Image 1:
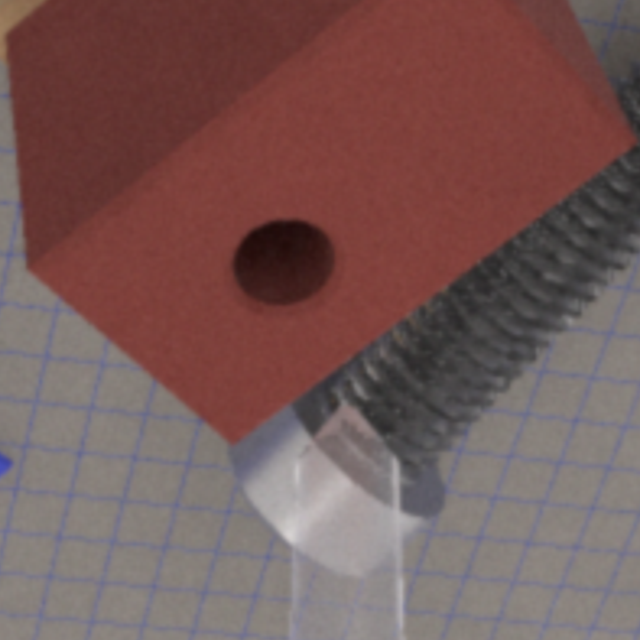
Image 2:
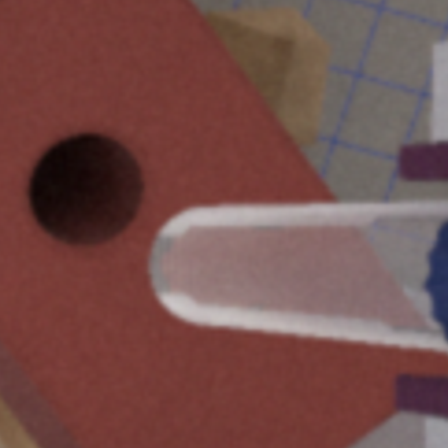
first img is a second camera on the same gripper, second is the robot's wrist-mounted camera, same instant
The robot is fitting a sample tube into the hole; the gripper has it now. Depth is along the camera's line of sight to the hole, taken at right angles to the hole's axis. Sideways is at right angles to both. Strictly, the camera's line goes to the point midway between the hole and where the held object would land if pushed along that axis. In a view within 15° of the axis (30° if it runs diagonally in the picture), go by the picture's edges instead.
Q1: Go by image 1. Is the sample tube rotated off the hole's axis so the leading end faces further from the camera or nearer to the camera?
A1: further
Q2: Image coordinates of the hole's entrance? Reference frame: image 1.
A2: (285,267)
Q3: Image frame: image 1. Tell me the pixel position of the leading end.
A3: (347,416)
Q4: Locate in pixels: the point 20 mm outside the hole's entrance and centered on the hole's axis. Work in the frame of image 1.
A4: (317,399)
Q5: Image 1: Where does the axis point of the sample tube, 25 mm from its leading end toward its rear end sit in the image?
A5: (347,618)
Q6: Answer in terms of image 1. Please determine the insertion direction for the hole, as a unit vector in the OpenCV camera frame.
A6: [-0.16, -0.60, 0.78]
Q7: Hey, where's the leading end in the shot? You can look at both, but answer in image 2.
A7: (174,263)
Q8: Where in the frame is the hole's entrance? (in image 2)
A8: (88,191)
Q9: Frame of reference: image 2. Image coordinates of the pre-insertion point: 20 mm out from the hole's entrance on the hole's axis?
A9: (164,230)
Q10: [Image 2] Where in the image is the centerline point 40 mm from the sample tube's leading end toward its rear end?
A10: (395,273)
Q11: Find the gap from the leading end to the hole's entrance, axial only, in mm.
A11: 22.7 mm
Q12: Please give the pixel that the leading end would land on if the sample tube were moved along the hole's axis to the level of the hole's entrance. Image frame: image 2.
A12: (88,216)
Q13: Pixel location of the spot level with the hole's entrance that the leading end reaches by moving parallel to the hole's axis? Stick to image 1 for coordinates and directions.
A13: (308,265)
